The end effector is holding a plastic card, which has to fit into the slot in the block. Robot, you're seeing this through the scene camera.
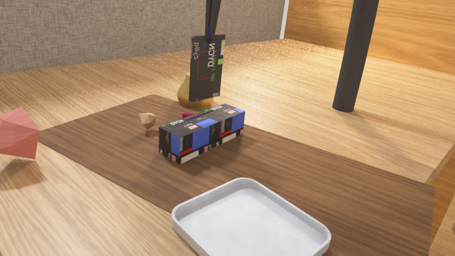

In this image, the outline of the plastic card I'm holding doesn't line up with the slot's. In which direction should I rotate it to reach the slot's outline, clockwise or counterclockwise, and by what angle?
Counterclockwise, 8°.
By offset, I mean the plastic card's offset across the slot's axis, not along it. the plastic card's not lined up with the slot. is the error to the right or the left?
to the right
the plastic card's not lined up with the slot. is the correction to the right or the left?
to the left
